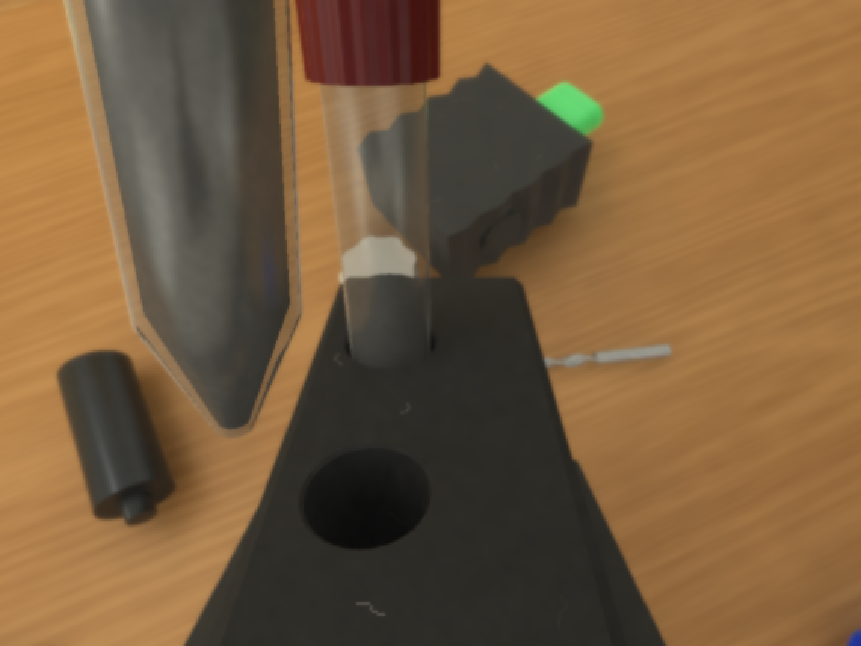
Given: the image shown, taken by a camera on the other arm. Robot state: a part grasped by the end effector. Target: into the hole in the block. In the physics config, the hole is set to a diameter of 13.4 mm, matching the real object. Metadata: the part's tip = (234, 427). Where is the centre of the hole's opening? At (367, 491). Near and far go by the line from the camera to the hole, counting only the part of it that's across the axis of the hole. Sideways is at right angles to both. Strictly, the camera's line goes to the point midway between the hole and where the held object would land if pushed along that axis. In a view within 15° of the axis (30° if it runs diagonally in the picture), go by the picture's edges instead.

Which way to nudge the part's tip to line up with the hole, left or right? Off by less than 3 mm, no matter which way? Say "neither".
right
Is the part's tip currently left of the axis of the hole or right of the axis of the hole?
left
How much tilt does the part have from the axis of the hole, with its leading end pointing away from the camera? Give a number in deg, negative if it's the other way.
-4.4
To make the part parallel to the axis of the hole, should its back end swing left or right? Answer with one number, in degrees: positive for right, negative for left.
-6.9
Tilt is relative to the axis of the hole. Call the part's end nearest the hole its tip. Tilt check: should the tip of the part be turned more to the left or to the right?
right
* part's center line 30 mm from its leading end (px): (187, 29)
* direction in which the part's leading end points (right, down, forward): [-0.09, 0.89, 0.45]
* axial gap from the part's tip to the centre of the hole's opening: 12 mm
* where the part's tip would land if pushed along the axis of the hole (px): (261, 515)
